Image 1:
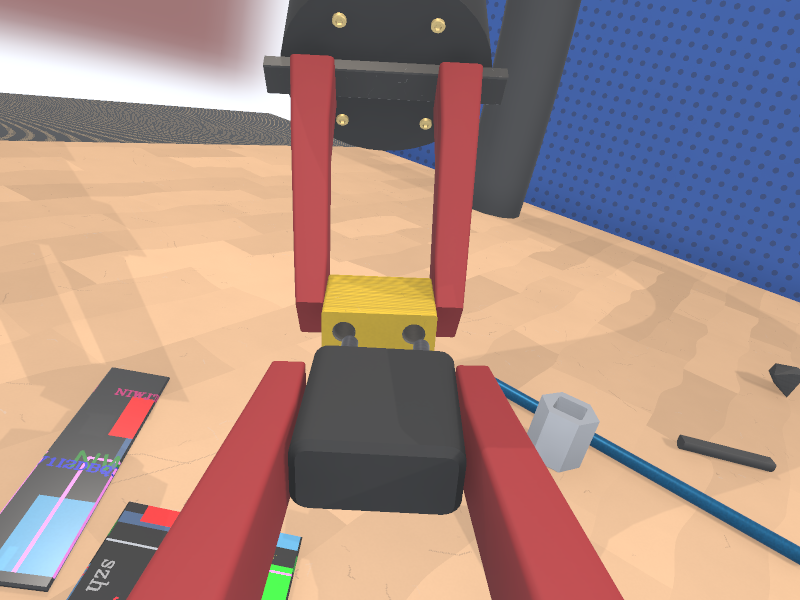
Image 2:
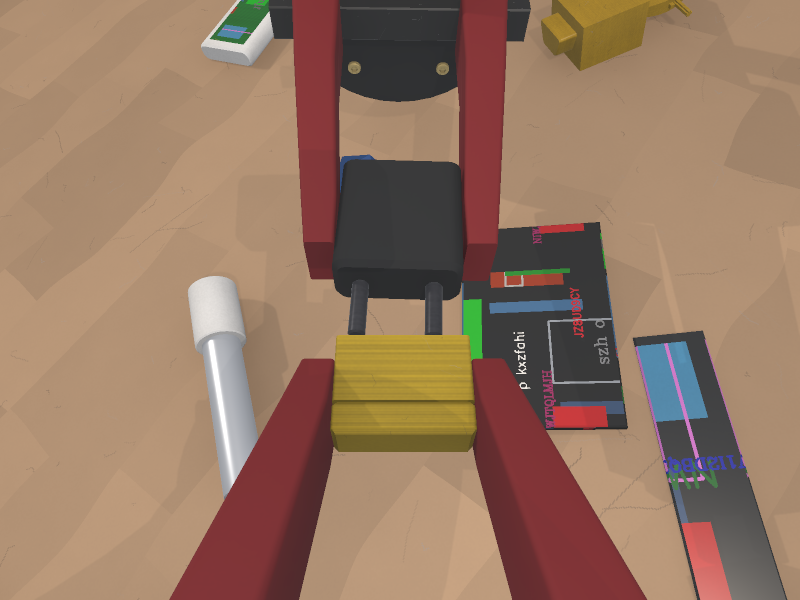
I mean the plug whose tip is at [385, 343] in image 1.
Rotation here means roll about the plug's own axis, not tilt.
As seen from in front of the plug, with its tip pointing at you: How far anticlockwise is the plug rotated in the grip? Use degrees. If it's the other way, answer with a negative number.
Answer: 0.7
